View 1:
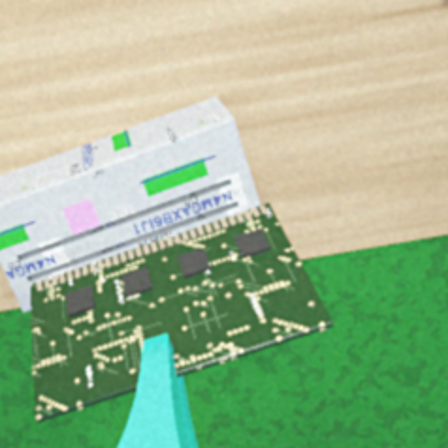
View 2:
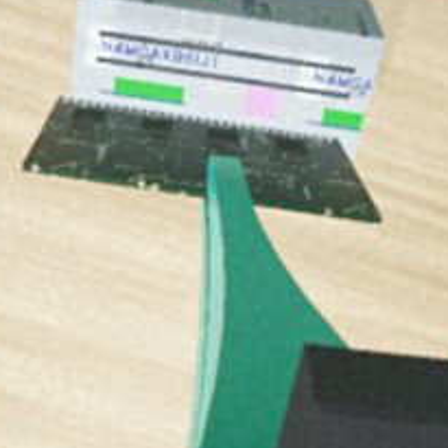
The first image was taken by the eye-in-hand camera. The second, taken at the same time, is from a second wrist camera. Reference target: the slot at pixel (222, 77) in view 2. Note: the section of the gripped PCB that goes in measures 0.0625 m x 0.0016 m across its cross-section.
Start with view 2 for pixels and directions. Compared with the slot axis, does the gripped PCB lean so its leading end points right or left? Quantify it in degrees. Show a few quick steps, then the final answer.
Leading end at (198, 119)
30 mm back along its center line: (201, 166)
If it were straight, that would be at (193, 196)
The difference has a component of 6.4 px right
At about 5.3 px/mm, that's 6.4 / 5.3 = 1.2 mm
Its tail end leans asin(1.2 / 30) = 2° that way, so its leading end points left
Answer: 2 degrees left

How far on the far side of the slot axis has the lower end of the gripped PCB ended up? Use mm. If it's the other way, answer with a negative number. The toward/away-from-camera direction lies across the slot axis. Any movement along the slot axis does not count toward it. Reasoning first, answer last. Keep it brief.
View 2: leading end at (198, 119), slot at (222, 77)
View 1: leading end at (148, 245), slot at (123, 220)
Let g be the gap along the axis, d the offset away from view 2's camera, and s the offset to the right in view 2
s ≈ -5.2 mm
In view 2 it looks 9.4 mm out along the axis: 0.44 g + 0.9 d + 0.02 s = 9.4
In view 1 it looks 7.3 mm out along the axis: 0.37 g - 0.89 d + 0.27 s = 7.3
Solving: g = 22.5 mm, d = -0.4 mm
Answer: -0.4

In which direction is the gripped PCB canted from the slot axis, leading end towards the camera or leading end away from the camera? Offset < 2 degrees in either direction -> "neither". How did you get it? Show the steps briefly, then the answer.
If it were straight, the gripped PCB would be seen about 29° from end-on
It's seen about 17° from end-on
Its tail end leans 29 - 17 = 12° towards the camera, so its leading end points away from the camera
Answer: away
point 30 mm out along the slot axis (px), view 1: (131, 266)
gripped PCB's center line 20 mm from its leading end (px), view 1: (162, 296)
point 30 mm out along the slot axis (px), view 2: (221, 140)
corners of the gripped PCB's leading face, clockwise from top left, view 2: (64, 95), (333, 137), (332, 143), (63, 102)
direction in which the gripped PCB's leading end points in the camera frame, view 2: [0.00, -0.20, 0.98]
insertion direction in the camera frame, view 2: [0.05, -0.40, 0.91]
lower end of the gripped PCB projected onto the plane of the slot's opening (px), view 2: (201, 75)
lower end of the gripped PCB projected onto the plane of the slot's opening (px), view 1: (140, 213)

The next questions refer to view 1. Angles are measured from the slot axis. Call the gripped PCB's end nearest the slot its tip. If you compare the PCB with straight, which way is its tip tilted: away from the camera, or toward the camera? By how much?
Toward the camera, 12 degrees

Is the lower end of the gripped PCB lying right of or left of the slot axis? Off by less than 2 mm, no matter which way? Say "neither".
right

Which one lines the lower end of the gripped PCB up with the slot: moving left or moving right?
left
